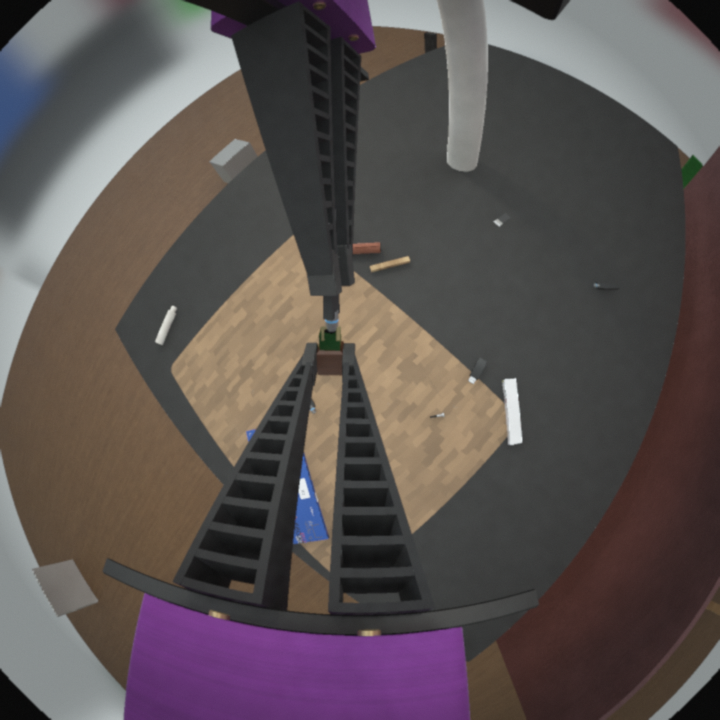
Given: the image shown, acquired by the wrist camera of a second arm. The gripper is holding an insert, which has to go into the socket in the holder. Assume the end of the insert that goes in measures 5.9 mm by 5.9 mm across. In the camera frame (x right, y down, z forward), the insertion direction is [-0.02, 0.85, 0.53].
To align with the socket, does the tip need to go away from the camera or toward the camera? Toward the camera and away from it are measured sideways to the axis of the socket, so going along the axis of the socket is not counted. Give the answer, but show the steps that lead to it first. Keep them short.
Tip at [332, 329], socket at [330, 330]
Gap along the axis ≈ 2.5 mm
Pushed straight in, it lands at [332, 334]
Its miss has a component of 3.6 px toward the camera
Scale that way ≈ 0.88 px/mm
Offset = 3.6 / 0.88 = 4.1 mm
Answer: Away
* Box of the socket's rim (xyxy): [324, 328, 336, 333]
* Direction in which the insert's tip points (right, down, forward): [-0.02, 0.85, 0.53]
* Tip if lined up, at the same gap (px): [330, 326]
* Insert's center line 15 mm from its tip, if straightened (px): [331, 301]
